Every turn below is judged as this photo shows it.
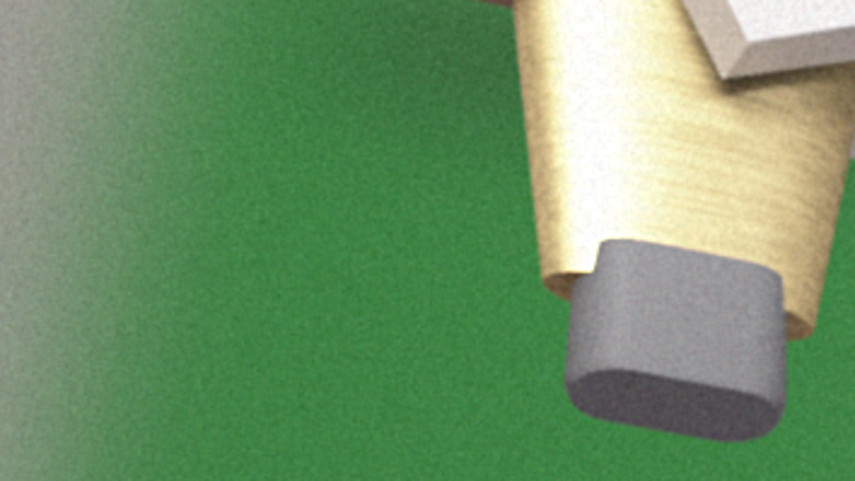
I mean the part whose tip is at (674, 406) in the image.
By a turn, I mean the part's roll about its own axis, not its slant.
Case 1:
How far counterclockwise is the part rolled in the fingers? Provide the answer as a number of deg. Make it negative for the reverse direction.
+6
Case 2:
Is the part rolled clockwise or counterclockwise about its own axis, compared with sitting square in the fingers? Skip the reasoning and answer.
counterclockwise
